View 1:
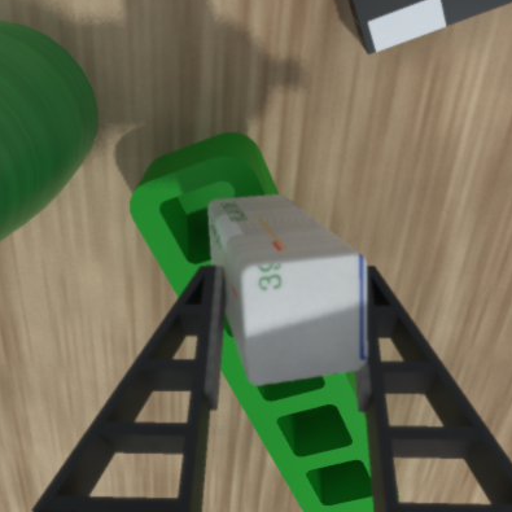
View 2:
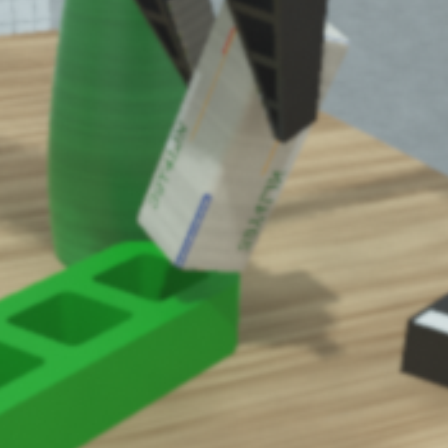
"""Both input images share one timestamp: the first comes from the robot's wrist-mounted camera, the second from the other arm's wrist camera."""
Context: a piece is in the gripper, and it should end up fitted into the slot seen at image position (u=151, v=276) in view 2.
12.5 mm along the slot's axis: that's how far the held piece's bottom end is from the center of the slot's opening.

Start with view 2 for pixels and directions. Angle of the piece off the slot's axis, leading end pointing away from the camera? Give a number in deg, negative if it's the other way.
4
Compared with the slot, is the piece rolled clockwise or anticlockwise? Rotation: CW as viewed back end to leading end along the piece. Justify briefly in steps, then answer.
Across its leading end, its midline runs from [154, 242] to [225, 248]
Matched to the slot, that would run from [165, 252] to [215, 239]
So it's rolled about 21° clockwise
Answer: clockwise
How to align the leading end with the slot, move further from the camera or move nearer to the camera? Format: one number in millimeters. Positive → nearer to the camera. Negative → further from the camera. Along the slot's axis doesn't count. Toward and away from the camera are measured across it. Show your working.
View 2: leading end at [190, 245], slot at [151, 276]
View 1: leading end at [249, 235], slot at [208, 224]
Let g be the gap along the axis, d the offset away from view 2's camera, and s the offset to the right in view 2
s ≈ 10.1 mm
In view 2 it looks 7.6 mm out along the axis: 0.92 g + 0.39 d - 0.01 s = 7.6
In view 1 it looks 11.9 mm across the axis (right is positive): -0.97 d + 0.26 s = 11.9
Solving: g = 12.4 mm, d = -9.6 mm
Answer: -9.6
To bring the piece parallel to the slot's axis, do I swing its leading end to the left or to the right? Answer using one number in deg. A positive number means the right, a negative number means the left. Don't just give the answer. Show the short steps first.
Leading end at [190, 245]
30 mm back along its center line: [238, 134]
If it were straight, that would be at [193, 123]
The difference has a component of 44.7 px to the right
At about 4.24 px/mm, that's 44.7 / 4.24 = 10.5 mm
Its back end leans asin(10.5 / 30) = 20° that way, so its leading end points to the left
Answer: 20
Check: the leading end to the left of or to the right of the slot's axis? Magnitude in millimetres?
right, 10.1 mm
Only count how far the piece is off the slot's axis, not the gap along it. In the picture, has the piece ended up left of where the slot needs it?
No
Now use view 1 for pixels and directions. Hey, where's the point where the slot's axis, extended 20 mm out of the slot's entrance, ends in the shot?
[198, 260]
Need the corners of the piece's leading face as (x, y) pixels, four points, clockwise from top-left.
[207, 199], [286, 193], [289, 269], [212, 277]
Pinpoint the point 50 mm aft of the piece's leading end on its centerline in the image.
[294, 301]
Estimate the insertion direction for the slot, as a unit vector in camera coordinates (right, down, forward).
[0.03, -0.46, 0.89]
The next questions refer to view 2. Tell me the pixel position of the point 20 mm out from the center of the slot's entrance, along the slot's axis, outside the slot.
[151, 201]
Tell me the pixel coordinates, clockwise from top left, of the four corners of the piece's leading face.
[134, 217], [203, 224], [247, 272], [176, 268]
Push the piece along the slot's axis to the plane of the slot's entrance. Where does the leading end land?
[189, 292]
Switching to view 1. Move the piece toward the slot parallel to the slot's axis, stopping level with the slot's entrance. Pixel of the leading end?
[252, 214]
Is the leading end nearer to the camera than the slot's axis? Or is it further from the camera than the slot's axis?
nearer
